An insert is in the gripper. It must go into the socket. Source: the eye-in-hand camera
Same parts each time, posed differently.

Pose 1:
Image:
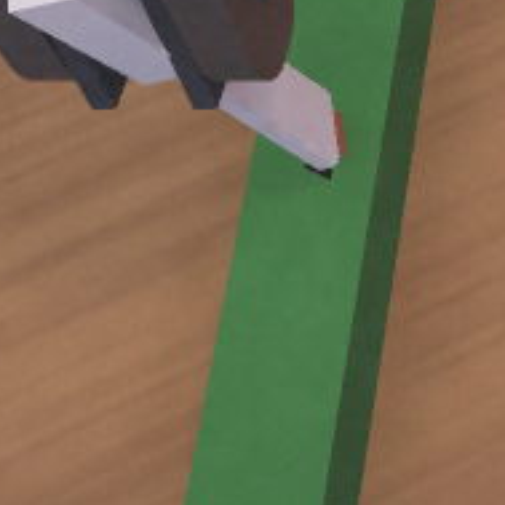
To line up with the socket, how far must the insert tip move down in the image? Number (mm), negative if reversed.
1.8
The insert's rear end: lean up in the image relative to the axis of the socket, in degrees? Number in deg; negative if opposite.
0
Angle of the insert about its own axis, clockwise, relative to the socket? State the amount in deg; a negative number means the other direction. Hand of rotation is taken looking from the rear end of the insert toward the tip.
-17
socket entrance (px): (321,153)
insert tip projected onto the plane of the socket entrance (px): (336,139)

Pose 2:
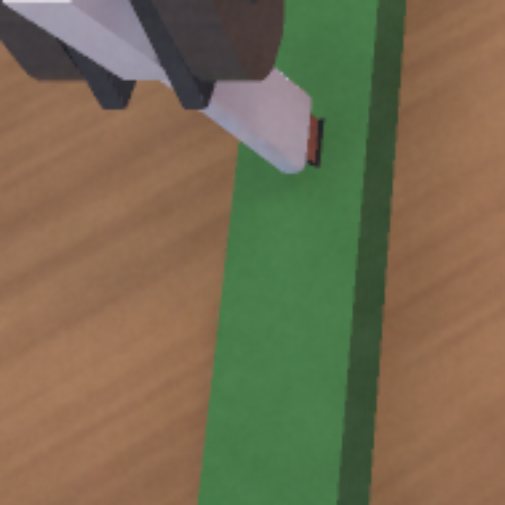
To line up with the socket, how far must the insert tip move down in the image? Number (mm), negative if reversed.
0.0
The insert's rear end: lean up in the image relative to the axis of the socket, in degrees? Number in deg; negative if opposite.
0
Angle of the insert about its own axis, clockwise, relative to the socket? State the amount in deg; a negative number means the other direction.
0
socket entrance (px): (308,142)
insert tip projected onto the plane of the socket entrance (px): (308,142)

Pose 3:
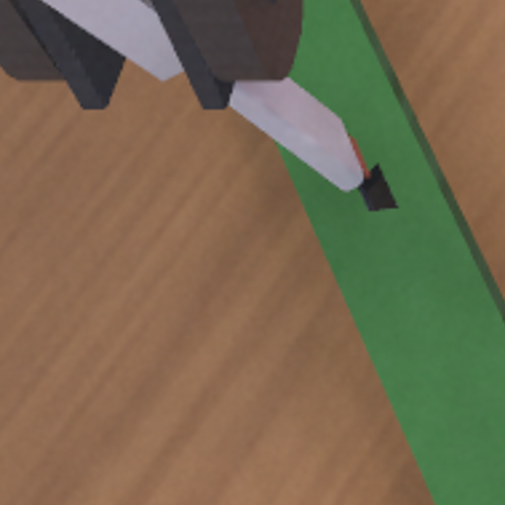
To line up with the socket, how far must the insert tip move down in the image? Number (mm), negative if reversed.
2.8
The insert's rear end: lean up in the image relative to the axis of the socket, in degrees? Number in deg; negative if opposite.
3
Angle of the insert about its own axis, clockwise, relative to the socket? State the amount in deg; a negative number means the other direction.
1
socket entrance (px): (375,191)
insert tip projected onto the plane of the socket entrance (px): (359,168)

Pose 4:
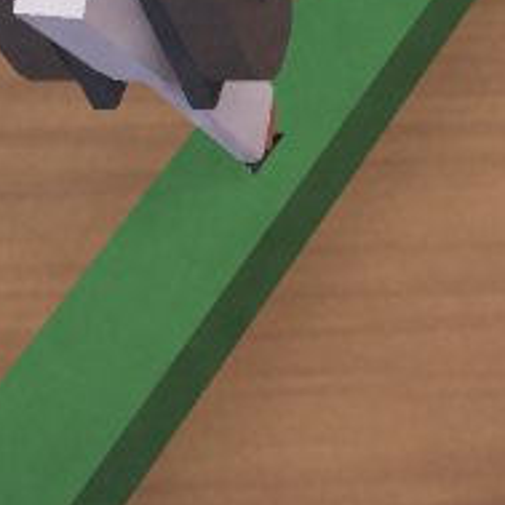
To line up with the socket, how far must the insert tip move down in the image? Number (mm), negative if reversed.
0.4
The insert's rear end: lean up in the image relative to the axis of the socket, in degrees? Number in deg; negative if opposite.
-8
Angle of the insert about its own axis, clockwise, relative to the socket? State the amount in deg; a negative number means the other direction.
-25
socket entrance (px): (258,148)
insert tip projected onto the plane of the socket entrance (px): (275,145)
